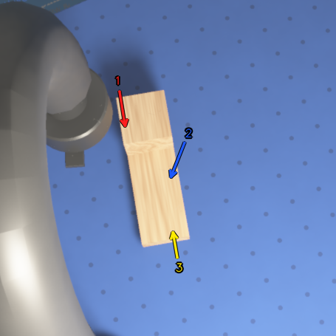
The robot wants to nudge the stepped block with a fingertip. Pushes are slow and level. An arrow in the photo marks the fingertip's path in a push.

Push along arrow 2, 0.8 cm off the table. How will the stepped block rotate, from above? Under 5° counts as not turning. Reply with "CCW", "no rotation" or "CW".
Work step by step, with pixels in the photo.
The push goes from (184, 142) to (170, 176).
In the photo, it goes mostly down.
The center of mass is at (150, 152). Projected to the push's height, it's at (151, 156).
The push's line passes right of the center of mass.
Pushing down, right of the center of mass, turns it clockwise.
Answer: CW
